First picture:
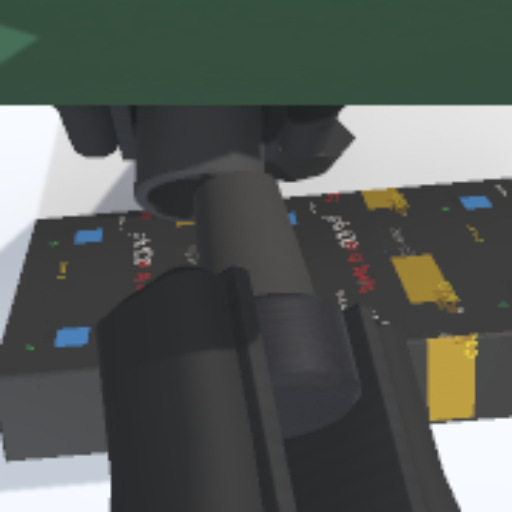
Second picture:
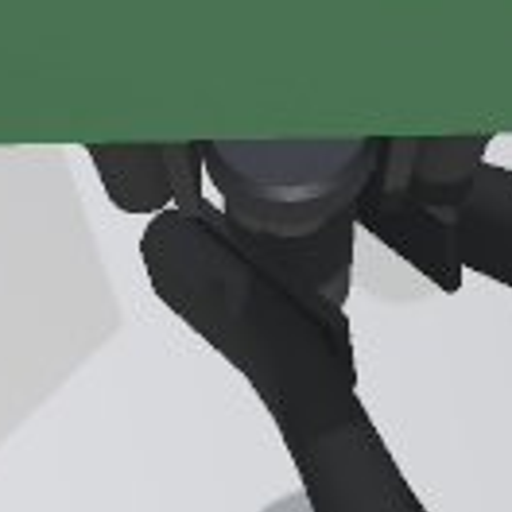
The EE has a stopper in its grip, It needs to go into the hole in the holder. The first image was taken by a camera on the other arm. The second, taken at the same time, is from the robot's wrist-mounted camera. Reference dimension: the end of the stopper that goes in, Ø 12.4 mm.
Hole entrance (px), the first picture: (200, 199)
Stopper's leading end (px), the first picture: (235, 194)
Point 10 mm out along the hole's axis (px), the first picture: (200, 278)
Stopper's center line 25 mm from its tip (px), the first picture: (277, 398)
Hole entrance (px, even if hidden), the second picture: (289, 149)
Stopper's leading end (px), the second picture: (290, 192)
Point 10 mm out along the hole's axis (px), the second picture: (289, 102)
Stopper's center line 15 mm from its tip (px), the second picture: (289, 148)
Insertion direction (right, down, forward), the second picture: [-0.01, 0.53, 0.85]
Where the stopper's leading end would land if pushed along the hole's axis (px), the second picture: (290, 197)
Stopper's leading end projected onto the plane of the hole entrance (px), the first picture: (235, 185)
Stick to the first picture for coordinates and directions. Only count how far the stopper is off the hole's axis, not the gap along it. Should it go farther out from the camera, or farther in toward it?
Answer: Farther out from the camera, 4.3 mm.
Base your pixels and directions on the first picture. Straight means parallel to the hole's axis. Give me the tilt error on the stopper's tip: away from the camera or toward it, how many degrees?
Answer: Away from the camera, 8.1°
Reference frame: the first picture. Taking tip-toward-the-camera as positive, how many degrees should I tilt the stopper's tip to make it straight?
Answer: 8.1 degrees
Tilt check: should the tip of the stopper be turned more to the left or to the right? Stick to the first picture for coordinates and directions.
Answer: right
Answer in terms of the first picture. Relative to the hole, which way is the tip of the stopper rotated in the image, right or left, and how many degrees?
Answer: Left, 8.4 degrees
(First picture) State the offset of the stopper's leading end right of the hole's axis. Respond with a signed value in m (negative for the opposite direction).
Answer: 0.0043
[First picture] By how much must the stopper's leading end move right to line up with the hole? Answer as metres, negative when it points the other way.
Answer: -0.0043
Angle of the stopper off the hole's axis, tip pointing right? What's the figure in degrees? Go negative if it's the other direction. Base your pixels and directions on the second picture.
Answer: 0.3
